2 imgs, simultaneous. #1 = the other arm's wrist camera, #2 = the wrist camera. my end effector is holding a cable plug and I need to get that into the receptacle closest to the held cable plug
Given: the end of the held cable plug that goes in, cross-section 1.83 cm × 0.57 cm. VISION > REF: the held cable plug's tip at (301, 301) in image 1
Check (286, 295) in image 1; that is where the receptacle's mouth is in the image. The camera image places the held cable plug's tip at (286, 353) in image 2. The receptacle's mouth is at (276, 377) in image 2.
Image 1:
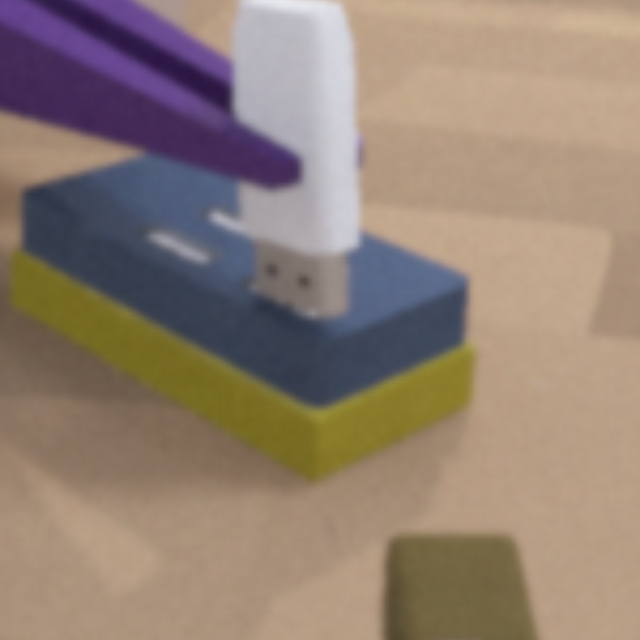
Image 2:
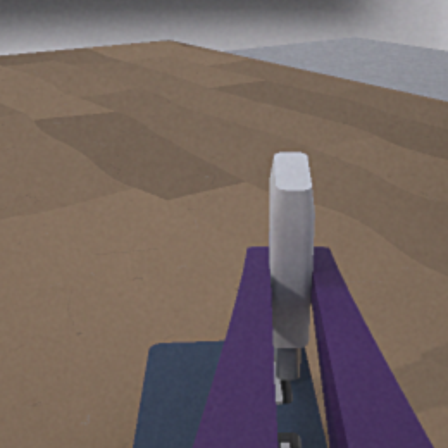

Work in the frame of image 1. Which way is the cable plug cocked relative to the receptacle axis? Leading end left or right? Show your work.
Leading end at (301, 301)
50 mm back along its center line: (289, 4)
If it were straight, that would be at (316, 10)
The difference has a component of 27.5 px left
At about 6.25 px/mm, that's 27.5 / 6.25 = 4.4 mm
Its top leans asin(4.4 / 50) = 5° that way, so its leading end points right
Final answer: right

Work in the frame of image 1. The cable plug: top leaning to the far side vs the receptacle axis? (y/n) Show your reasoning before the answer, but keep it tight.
If it were straight, the cable plug would be seen about 65° from end-on
It's seen about 70° from end-on
Its top leans 70 - 65 = 5° to the far side, so its leading end points to the near side
Final answer: yes

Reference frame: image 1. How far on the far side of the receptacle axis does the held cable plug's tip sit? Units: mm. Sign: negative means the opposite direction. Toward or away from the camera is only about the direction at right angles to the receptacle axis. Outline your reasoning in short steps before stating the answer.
Image 1: leading end at (301, 301), receptacle at (286, 295)
Image 2: leading end at (286, 353), receptacle at (276, 377)
Let g be the gap along the axis, d the offset away from image 1's camera, and s the offset to the right in image 1
s ≈ 2.6 mm
In image 1 it looks -0.8 mm out along the axis: 0.91 g + 0.42 d = -0.8
In image 2 it looks 5.7 mm out along the axis: 0.8 g - 0.45 d + 0.39 s = 5.7
Solving: g = 2.2 mm, d = -6.6 mm
Final answer: -6.6
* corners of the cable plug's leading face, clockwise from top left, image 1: (253, 292), (278, 283), (352, 310), (326, 319)
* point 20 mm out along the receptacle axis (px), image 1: (292, 184)
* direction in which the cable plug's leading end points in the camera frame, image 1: [0.05, 0.99, 0.14]
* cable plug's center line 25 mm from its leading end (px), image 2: (289, 268)
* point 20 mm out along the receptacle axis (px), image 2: (277, 303)
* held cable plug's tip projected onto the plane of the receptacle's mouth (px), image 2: (286, 361)
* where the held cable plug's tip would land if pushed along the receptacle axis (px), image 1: (301, 313)

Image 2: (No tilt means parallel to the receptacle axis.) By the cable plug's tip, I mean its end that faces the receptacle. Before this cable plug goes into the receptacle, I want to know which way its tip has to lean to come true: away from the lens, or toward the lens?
Toward the lens

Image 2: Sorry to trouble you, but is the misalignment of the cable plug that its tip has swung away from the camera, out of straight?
Yes

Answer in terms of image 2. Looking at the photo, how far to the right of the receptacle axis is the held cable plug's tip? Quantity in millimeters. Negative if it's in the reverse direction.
+2.4

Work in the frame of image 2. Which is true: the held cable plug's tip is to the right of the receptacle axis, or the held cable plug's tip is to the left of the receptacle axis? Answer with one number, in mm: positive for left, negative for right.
-2.4
